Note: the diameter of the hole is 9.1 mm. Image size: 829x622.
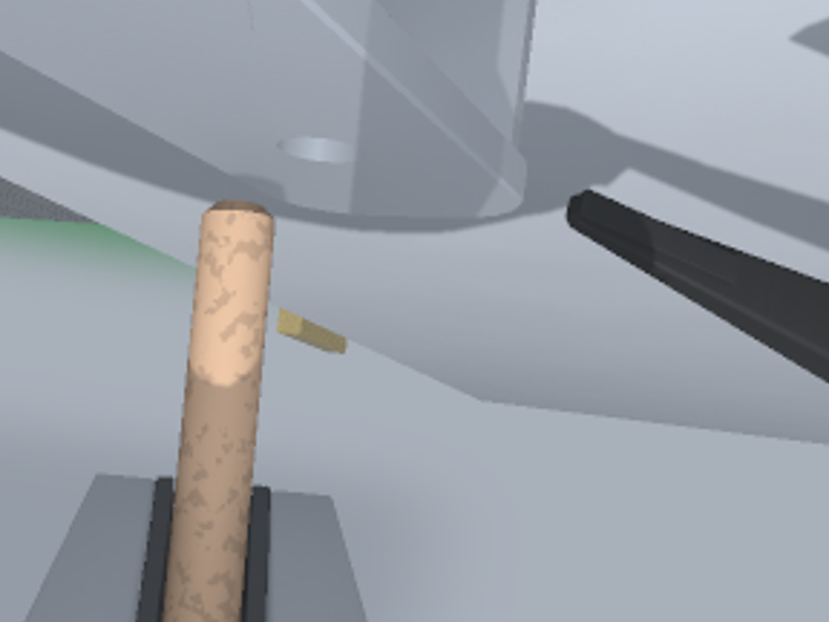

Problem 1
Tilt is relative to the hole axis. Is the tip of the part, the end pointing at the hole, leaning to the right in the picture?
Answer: No
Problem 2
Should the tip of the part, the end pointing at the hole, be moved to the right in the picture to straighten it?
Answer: Yes
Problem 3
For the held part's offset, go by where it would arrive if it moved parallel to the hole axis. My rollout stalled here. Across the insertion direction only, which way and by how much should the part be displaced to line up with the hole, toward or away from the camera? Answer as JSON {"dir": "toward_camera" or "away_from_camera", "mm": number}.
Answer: {"dir": "toward_camera", "mm": 13.2}
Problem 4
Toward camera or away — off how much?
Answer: 13.2 mm away from the camera.
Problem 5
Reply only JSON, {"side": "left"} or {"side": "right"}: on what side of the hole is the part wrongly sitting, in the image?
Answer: {"side": "left"}
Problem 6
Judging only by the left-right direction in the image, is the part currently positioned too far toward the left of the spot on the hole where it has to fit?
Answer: Yes
